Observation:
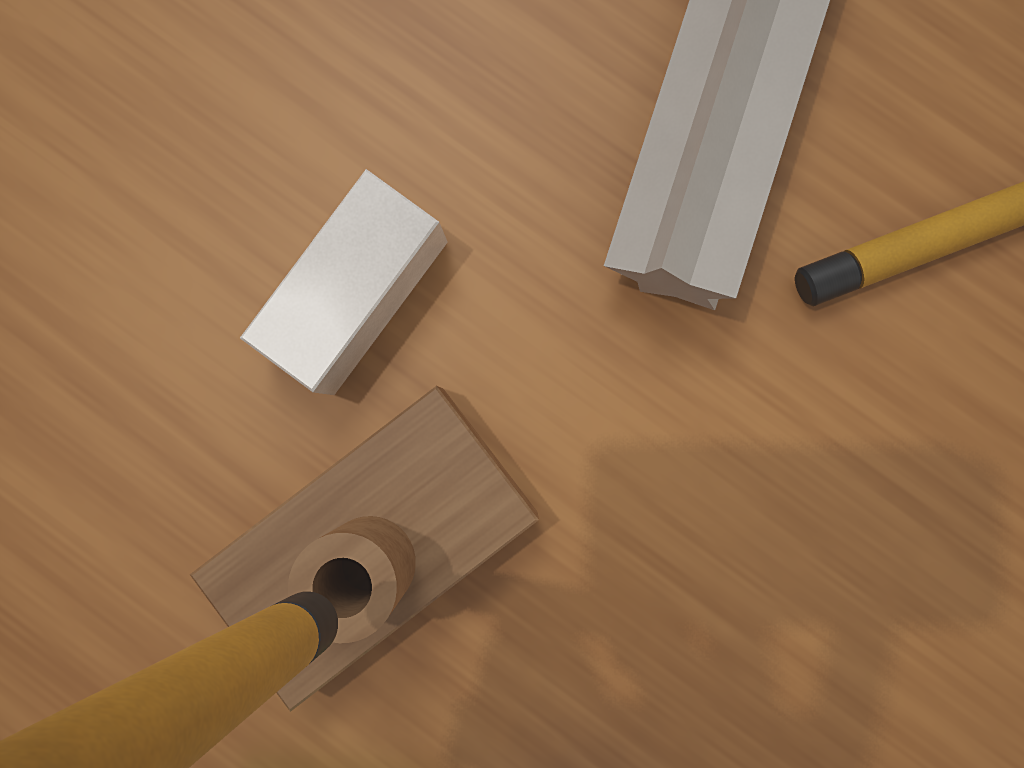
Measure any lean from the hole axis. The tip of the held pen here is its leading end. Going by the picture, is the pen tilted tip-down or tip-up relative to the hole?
tip-down

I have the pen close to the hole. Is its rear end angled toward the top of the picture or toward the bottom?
Top

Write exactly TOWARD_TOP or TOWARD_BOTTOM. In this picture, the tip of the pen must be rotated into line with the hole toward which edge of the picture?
TOWARD_TOP

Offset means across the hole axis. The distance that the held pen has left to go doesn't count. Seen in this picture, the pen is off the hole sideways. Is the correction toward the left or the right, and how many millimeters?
Toward the left, 1 mm

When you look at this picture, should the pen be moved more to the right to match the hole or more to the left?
left

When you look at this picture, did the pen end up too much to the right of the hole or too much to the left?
right
